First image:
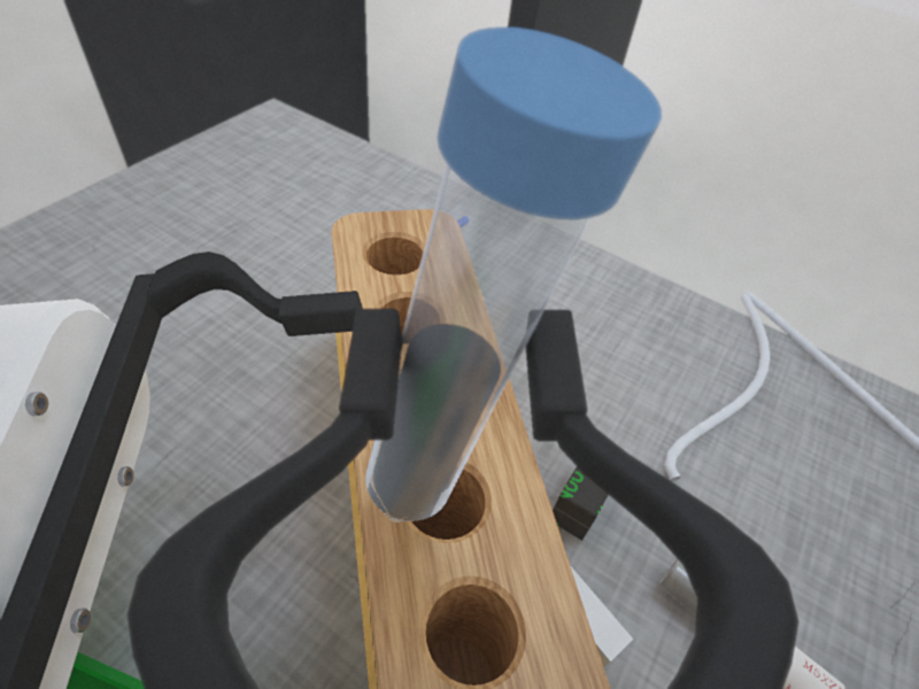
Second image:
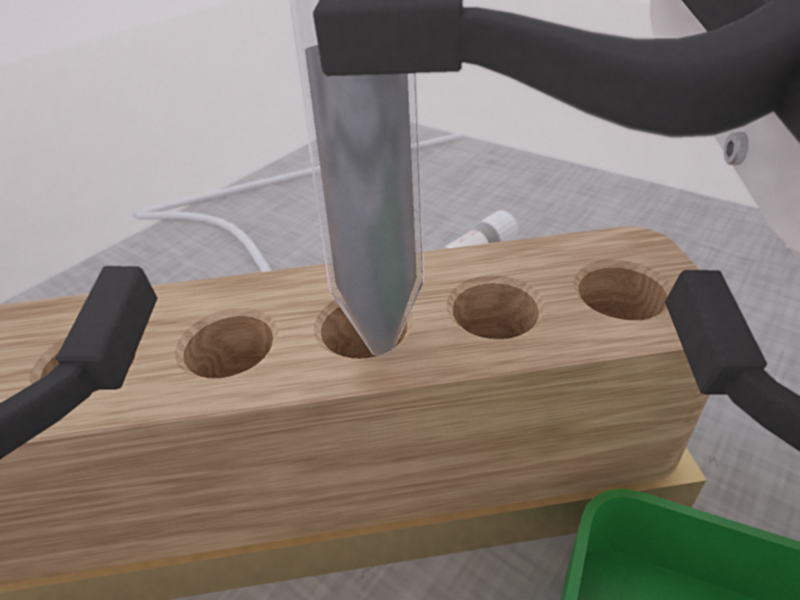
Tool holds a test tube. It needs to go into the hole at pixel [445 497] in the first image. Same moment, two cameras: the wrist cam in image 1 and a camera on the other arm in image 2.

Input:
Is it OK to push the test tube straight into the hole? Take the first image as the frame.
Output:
No. Swing the test tube's rear end 9° left, pivoting on its tip. Move the test tube 12.5 mm right and 7.0 mm to the far side. Then push it straight in.
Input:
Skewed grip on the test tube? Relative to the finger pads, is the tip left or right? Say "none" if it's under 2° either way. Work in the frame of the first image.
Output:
left
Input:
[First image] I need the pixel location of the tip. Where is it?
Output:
(396, 512)
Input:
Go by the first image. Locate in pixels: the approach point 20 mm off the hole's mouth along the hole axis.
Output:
(451, 460)
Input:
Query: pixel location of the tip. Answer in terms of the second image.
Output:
(382, 350)
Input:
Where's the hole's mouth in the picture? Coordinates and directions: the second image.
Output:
(363, 322)
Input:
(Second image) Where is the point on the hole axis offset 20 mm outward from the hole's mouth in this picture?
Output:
(354, 257)
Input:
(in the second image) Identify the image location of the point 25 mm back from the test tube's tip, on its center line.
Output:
(373, 251)
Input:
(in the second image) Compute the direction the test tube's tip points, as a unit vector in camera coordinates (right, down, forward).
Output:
[0.05, 0.85, 0.52]
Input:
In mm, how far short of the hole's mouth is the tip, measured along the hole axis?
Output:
3.3 mm
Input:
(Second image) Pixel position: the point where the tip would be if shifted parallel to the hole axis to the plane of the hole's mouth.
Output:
(383, 360)
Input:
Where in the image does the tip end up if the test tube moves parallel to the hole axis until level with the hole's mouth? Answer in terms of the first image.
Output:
(396, 518)
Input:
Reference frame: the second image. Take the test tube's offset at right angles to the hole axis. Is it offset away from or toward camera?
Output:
Toward
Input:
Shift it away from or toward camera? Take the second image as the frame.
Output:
Away
